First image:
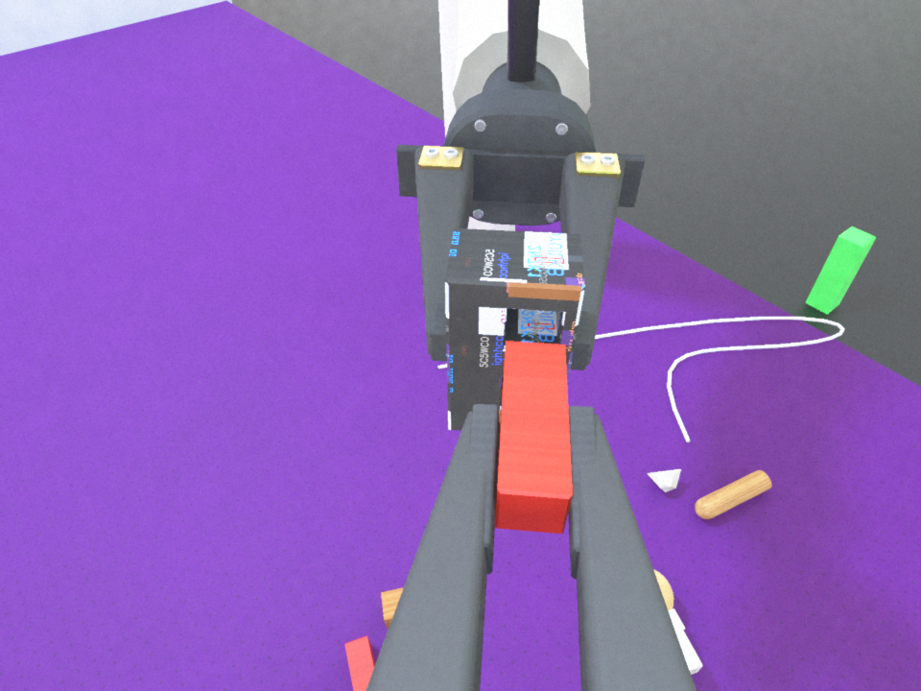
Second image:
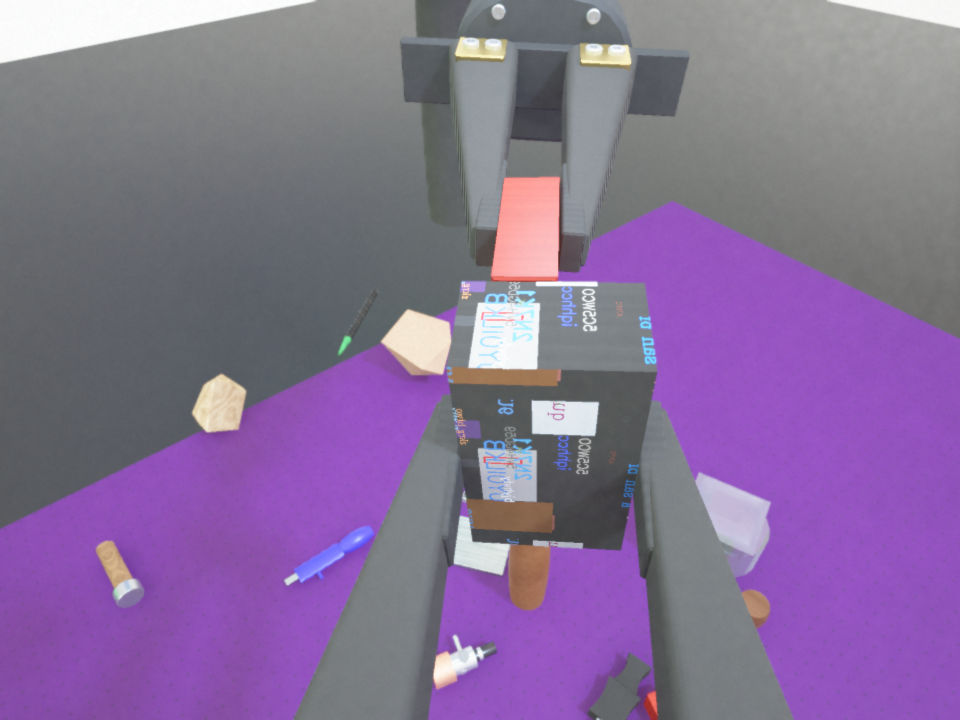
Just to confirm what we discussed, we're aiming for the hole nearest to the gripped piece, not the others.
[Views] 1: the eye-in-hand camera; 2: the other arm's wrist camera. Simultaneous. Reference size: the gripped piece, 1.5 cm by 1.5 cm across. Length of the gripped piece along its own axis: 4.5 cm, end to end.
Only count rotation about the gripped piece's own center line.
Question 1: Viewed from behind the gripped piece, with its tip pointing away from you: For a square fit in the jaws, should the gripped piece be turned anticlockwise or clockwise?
anticlockwise

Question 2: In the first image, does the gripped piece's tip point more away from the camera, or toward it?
away

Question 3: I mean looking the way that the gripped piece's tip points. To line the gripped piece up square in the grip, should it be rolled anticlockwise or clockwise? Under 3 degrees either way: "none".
anticlockwise
